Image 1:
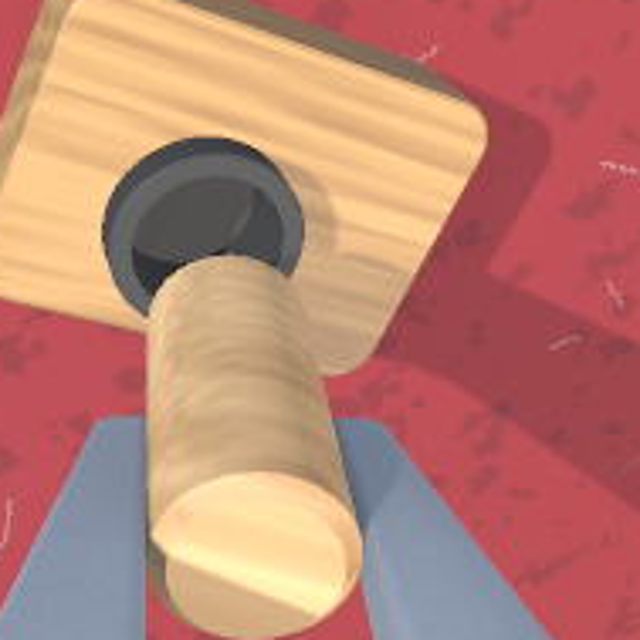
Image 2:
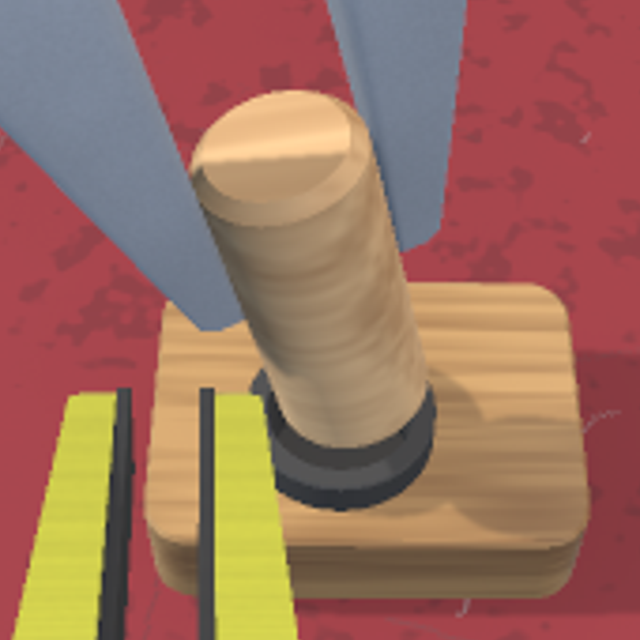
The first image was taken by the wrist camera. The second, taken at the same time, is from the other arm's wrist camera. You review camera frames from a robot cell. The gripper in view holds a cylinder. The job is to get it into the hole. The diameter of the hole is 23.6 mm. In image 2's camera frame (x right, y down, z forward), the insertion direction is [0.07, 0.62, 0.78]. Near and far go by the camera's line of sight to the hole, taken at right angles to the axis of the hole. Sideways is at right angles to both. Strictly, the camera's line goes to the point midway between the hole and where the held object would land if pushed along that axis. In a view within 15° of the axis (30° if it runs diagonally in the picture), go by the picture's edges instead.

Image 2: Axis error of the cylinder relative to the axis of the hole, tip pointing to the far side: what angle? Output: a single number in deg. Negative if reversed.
+1
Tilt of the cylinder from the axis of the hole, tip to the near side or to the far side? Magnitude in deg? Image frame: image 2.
far side, 1°
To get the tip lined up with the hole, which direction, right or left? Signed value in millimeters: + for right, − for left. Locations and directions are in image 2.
-2.1
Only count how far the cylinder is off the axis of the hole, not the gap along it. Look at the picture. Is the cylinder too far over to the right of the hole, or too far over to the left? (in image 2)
right
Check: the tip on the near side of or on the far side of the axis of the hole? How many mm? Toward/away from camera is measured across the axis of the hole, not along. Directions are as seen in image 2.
near side, 5.1 mm
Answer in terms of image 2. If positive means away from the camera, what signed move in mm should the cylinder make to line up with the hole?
+5.1 mm
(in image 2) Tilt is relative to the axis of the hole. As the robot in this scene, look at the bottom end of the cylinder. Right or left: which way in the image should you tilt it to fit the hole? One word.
left
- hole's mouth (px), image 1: (208, 246)
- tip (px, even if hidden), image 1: (225, 318)
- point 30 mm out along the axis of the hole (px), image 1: (261, 356)
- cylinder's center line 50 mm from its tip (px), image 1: (252, 549)
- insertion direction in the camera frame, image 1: [-0.18, -0.49, 0.85]
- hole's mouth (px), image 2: (341, 407)
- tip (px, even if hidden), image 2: (355, 390)
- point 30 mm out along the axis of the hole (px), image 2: (343, 287)
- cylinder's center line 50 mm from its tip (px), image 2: (282, 164)
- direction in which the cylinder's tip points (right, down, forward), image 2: [0.26, 0.60, 0.76]
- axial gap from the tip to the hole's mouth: 11.8 mm
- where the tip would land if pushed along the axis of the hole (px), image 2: (353, 434)
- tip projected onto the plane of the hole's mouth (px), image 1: (206, 278)
